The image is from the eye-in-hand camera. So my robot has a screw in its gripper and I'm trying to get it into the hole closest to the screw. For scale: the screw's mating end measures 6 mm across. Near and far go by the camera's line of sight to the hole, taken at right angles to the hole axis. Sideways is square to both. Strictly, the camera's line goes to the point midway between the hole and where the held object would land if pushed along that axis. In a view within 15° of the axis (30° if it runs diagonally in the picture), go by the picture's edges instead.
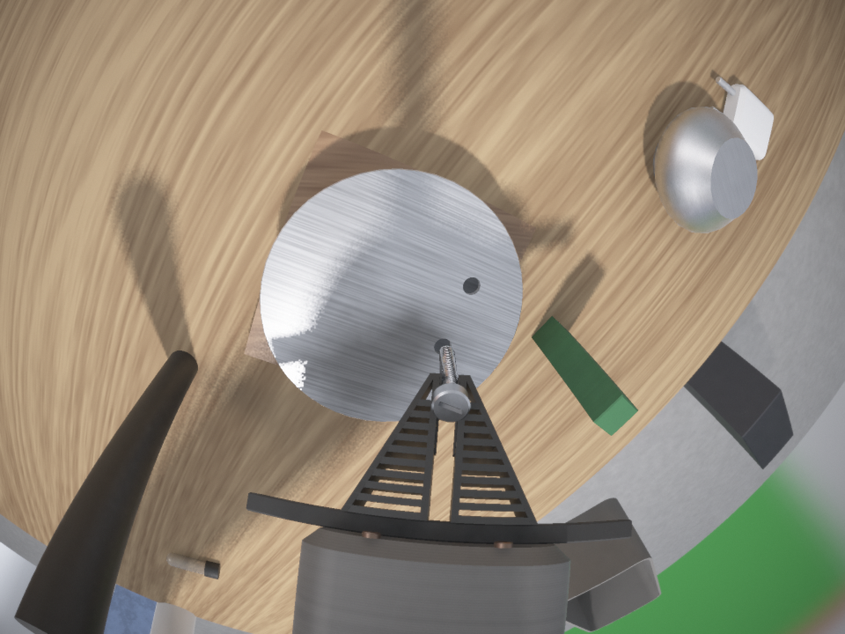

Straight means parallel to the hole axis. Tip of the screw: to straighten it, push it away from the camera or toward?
Toward
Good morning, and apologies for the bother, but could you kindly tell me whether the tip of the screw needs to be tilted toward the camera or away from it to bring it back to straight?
Toward
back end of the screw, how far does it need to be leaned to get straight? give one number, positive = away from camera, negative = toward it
+7°
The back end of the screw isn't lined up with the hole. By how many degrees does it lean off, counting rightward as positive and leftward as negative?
-10°
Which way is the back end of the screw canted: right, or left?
It's canted left.
